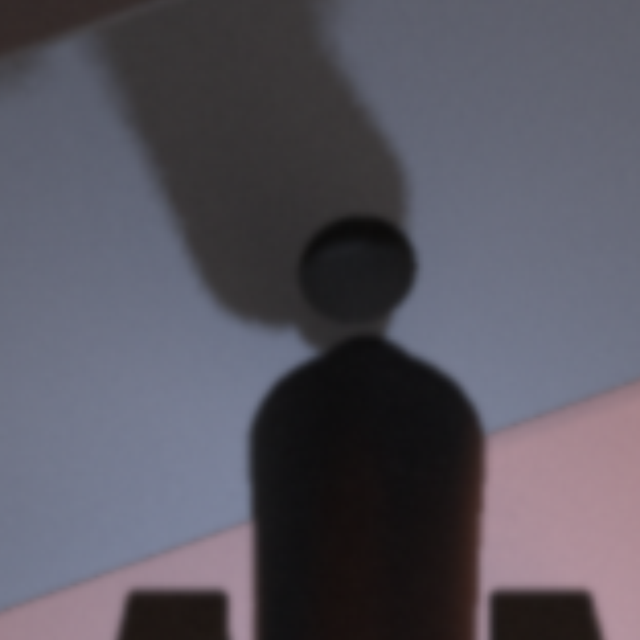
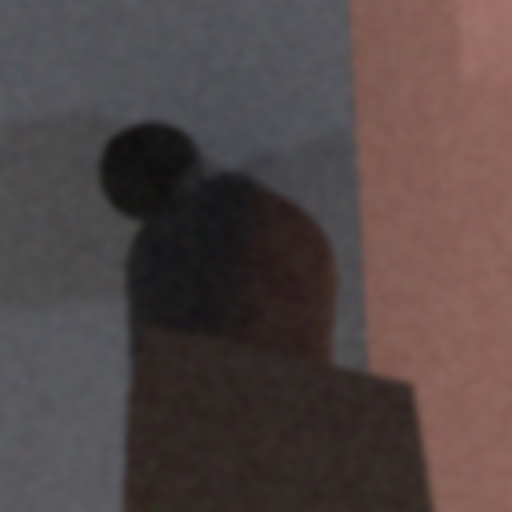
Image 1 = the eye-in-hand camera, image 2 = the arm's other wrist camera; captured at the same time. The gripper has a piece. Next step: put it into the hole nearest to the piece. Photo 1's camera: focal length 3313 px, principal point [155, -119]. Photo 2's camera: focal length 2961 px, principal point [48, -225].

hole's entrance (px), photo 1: [357, 269]
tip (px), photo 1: [367, 370]
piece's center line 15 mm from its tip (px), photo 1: [366, 497]
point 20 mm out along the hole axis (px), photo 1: [414, 422]
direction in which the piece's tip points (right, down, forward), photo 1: [0.06, -0.36, 0.93]
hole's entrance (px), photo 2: [152, 172]
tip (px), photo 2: [230, 203]
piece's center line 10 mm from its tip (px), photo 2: [230, 279]
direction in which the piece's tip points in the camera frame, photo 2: [0.05, -0.37, 0.93]
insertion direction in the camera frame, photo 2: [0.05, -0.21, 0.98]
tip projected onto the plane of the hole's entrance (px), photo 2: [229, 190]
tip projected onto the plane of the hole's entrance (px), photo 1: [360, 350]

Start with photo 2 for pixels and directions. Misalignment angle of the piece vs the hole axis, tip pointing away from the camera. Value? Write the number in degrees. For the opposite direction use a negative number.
-10

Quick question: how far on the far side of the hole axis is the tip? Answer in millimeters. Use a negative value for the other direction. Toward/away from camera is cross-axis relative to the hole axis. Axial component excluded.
1

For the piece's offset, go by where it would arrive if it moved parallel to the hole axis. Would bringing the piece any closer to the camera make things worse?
No
